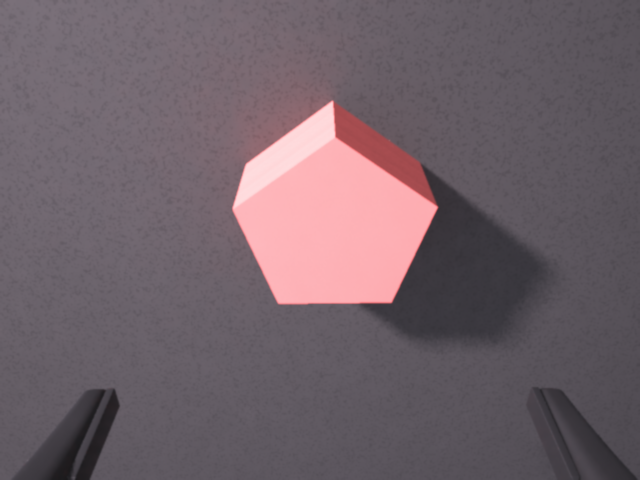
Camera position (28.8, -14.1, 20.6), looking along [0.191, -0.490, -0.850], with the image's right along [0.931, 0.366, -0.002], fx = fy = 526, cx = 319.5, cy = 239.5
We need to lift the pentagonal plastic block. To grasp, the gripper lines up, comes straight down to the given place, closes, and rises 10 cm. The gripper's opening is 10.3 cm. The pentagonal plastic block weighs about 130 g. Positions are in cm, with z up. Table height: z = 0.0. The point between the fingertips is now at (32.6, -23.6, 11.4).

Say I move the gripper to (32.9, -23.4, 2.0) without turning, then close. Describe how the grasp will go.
It's held firmly, and lifts cleanly.
